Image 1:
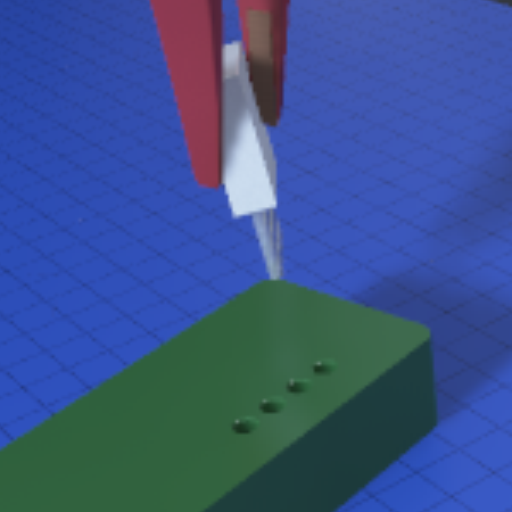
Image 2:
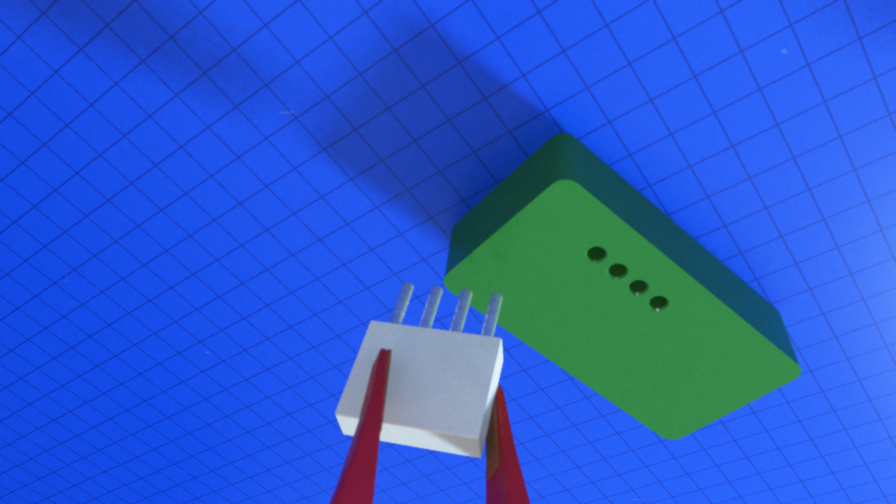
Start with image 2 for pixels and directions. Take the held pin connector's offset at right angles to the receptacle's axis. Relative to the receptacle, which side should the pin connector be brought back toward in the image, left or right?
Right
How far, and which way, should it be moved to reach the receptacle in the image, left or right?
45.9 mm right
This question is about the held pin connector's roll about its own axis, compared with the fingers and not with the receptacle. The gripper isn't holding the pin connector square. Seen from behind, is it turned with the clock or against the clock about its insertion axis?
It's turned against the clock.
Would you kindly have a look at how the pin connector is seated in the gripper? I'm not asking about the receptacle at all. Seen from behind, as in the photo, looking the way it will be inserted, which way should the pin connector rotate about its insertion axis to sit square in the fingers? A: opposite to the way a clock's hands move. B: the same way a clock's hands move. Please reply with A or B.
B
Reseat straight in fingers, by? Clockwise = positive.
+28°
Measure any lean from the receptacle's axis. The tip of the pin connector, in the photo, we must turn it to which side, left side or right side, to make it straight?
left
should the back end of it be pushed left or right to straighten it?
right
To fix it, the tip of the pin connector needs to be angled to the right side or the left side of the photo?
It needs to be angled to the left side.
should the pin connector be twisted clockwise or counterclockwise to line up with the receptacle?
clockwise
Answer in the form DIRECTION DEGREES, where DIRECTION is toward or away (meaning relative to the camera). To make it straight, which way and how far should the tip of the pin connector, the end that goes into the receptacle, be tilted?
away 8
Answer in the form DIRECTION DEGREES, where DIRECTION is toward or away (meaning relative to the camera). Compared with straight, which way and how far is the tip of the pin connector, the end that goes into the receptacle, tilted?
toward 8
